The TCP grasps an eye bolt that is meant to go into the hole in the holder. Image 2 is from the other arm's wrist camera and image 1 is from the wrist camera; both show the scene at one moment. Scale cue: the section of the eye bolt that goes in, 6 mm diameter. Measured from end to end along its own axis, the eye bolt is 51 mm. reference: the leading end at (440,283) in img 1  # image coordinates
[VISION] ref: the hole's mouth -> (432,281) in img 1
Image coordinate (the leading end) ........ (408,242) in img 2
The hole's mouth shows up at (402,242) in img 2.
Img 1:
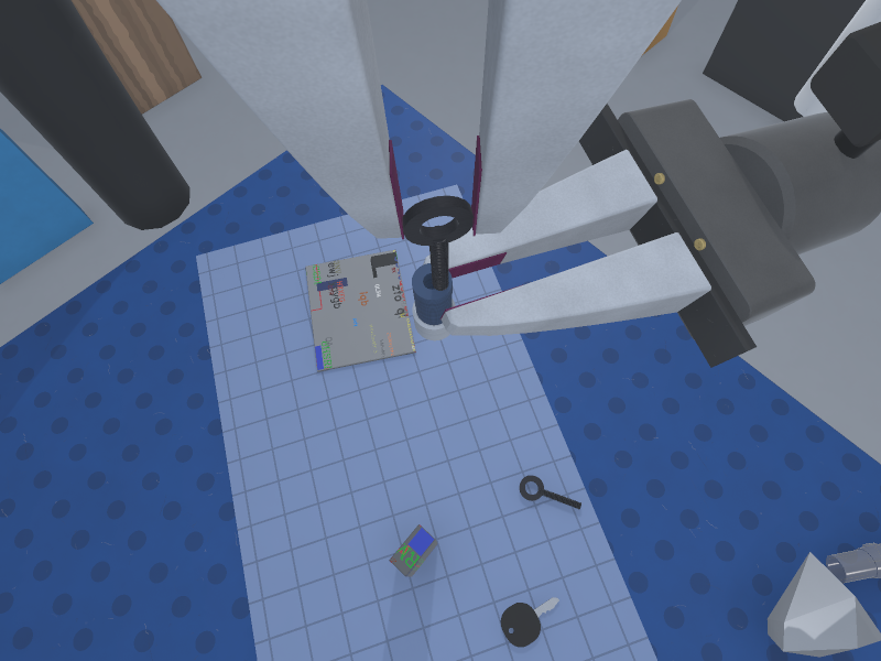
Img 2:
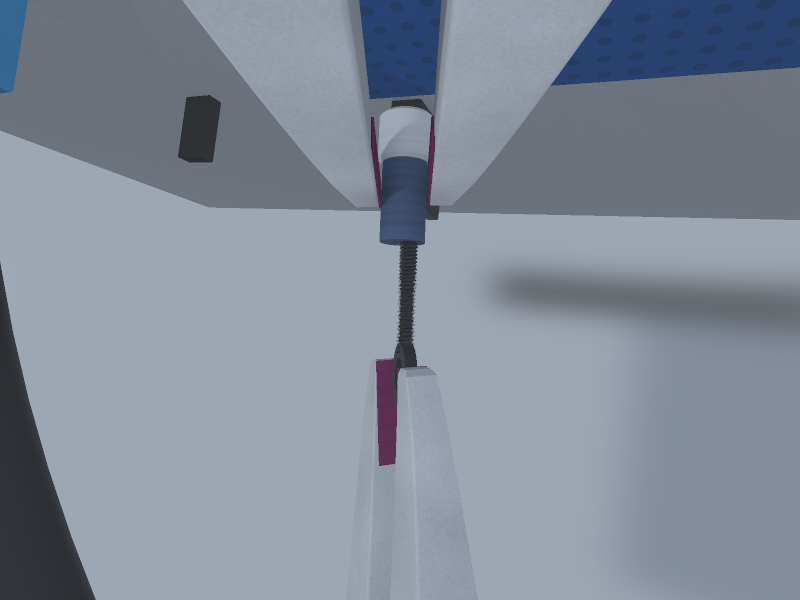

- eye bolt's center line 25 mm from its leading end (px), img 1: (439,249)
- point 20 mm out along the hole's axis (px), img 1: (430,254)
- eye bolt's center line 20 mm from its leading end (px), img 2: (406,306)
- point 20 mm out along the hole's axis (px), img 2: (399,305)
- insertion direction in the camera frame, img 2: [0.04, -1.00, 0.03]
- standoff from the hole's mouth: 0.2 mm
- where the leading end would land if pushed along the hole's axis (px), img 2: (408,241)
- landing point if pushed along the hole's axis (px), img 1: (440,283)

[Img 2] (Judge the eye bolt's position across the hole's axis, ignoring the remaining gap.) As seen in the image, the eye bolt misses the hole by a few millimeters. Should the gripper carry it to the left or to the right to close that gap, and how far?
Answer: To the left, 2.1 mm

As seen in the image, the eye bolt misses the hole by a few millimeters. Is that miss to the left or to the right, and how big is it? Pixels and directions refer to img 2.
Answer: To the right, 2.1 mm

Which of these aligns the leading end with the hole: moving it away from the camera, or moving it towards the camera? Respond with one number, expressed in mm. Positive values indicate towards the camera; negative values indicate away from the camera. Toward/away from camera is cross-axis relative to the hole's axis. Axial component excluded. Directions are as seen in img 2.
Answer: -2.4

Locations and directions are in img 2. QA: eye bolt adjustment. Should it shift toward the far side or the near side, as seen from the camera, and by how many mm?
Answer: Far side, 2.4 mm
